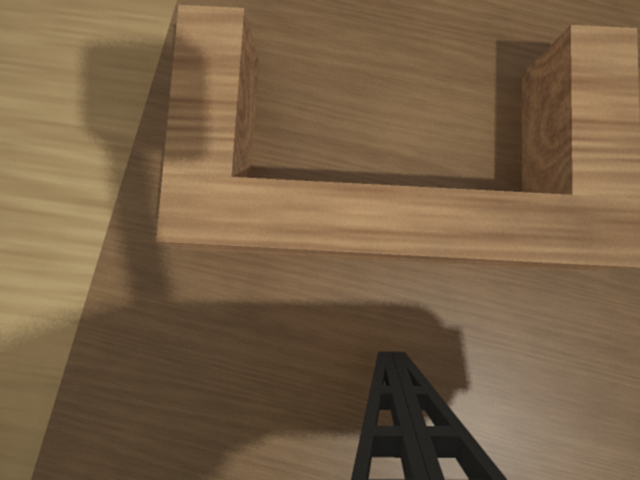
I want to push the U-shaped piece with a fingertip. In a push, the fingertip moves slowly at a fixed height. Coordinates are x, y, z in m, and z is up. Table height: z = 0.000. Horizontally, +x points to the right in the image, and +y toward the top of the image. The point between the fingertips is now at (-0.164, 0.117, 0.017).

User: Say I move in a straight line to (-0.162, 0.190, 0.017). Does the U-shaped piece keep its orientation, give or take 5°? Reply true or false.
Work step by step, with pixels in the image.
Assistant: The push goes from (391, 357) to (393, 158).
In the image, it goes mostly up.
The center of mass is at (393, 179).
The push's line passes through the center of mass.
Pushing up, through the center of mass, slides it with almost no turn.
Answer: true
